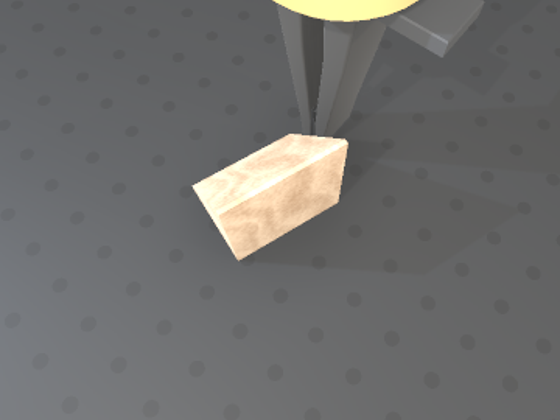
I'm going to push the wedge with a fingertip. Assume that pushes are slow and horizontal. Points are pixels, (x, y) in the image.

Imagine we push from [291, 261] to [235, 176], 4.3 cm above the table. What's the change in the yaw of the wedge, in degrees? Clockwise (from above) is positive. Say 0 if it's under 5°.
27
